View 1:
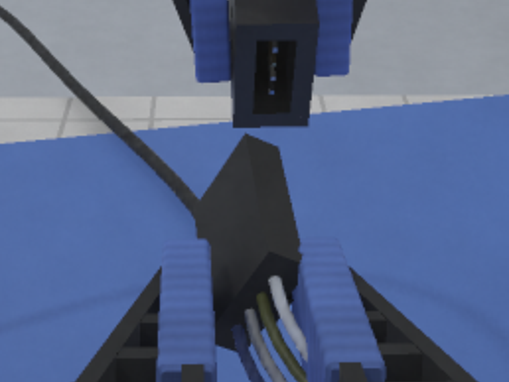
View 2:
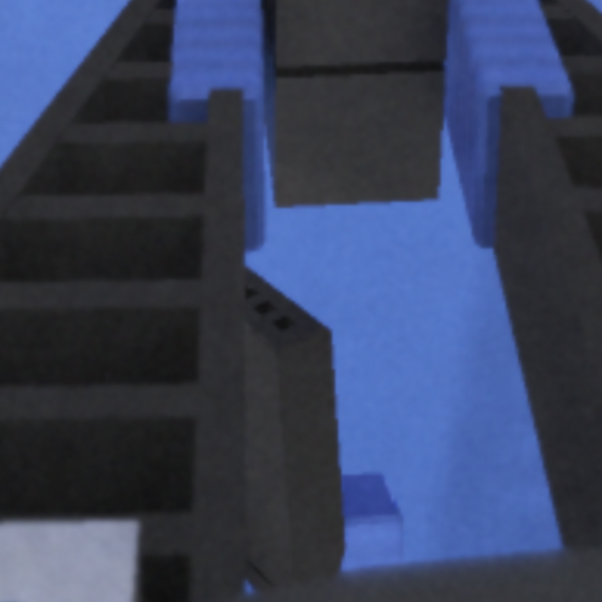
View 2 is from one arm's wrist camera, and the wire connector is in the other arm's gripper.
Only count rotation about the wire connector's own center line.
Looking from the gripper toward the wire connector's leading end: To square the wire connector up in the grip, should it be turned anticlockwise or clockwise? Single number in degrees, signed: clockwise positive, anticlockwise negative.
-28.7
